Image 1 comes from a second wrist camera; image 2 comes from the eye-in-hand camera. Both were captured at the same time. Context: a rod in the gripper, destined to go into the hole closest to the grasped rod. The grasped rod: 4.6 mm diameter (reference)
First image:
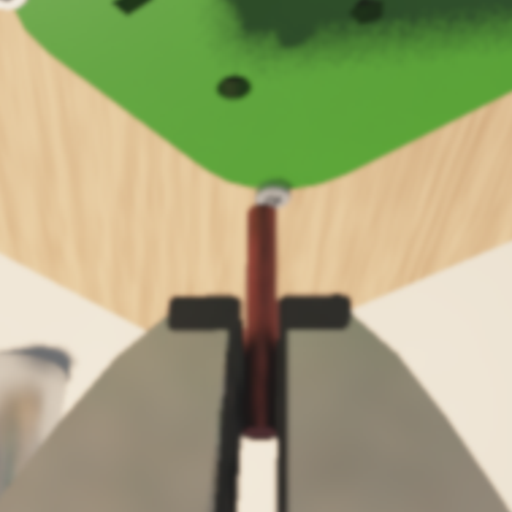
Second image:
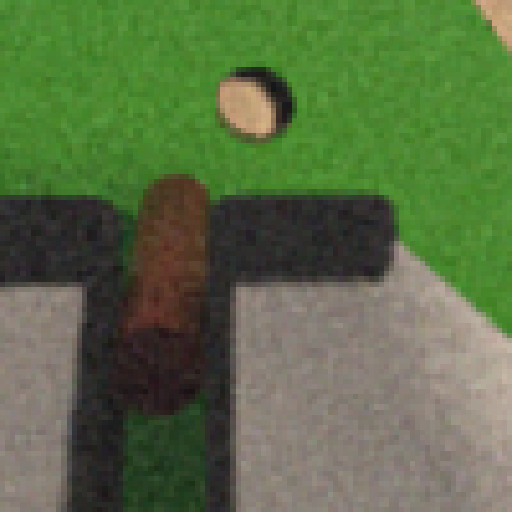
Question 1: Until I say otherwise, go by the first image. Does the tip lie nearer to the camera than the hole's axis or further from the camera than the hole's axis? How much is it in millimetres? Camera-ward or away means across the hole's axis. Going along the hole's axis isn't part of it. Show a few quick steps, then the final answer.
Tip at (262,212), hole at (234,88)
Gap along the axis ≈ 26.8 mm
Pushed straight in, it lands at (248,80)
Its miss has a component of 6.7 px nearer to the camera
Scale that way ≈ 4.28 px/mm
Offset = 6.7 / 4.28 = 1.6 mm
=> 1.6 mm nearer
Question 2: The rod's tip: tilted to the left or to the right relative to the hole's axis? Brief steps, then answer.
Tip at (262,212)
30 mm back along its center line: (260,400)
If it were straight, that would be at (282,399)
The difference has a component of 21.4 px to the left
At about 7.78 px/mm, that's 21.4 / 7.78 = 2.8 mm
Its rear end leans asin(2.8 / 30) = 5° that way, so its tip points to the right
=> right
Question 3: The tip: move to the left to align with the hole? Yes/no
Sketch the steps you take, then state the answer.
Tip at (262,212), hole at (234,88)
Gap along the axis ≈ 26.8 mm
Pushed straight in, it lands at (248,80)
Its miss has a component of 15.0 px to the right
Scale that way ≈ 6.13 px/mm
Offset = 15.0 / 6.13 = 2.4 mm
=> yes
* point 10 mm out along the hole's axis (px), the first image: (238,134)
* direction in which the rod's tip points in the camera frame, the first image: [0.00, -0.81, 0.59]
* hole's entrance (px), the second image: (253,106)
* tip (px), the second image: (177,210)
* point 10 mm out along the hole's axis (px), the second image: (241,132)
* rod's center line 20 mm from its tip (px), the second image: (167,292)
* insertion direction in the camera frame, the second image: [0.11, -0.14, 0.99]
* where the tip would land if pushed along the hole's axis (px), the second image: (220,128)
